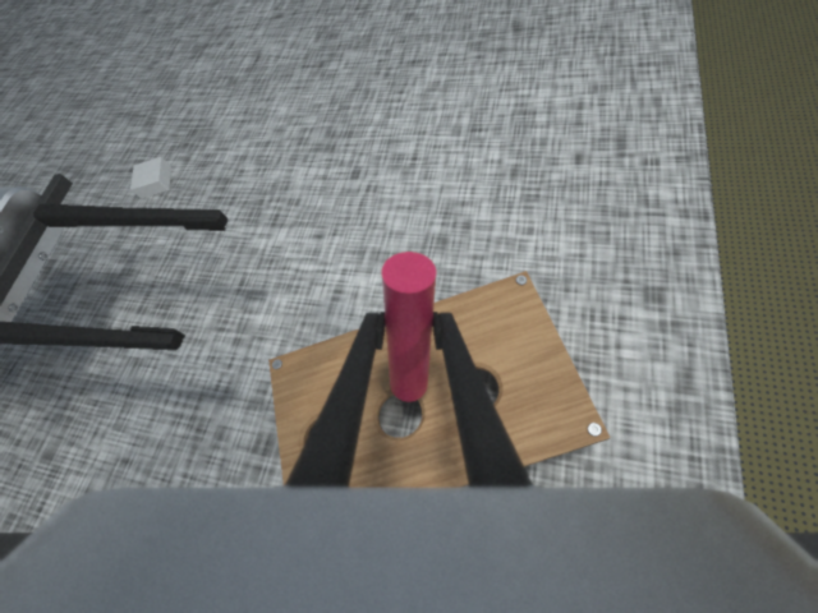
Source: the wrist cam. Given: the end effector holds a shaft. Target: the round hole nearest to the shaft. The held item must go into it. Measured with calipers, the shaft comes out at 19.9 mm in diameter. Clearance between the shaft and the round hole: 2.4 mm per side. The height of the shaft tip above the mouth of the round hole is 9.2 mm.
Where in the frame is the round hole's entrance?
(398, 413)
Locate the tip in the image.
(408, 384)
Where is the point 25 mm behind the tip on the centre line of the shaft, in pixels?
(408, 360)
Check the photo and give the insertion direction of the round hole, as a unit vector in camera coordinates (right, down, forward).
[0.20, 0.45, 0.87]
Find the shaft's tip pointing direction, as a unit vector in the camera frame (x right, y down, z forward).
[0.00, 0.60, 0.80]
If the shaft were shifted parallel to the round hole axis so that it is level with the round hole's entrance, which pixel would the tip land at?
(412, 388)
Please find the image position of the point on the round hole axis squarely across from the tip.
(394, 409)
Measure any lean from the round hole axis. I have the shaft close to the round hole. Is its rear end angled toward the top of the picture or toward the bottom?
Top
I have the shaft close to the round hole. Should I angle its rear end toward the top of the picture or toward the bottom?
Bottom
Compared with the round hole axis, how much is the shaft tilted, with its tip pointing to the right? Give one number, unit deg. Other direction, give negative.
-11
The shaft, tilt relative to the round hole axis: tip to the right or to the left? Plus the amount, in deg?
11° left
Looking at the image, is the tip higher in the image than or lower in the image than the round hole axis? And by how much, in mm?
12.9 mm higher
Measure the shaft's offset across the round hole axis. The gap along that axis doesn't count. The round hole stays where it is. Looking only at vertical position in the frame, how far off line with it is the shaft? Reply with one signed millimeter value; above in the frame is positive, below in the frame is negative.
+12.9 mm
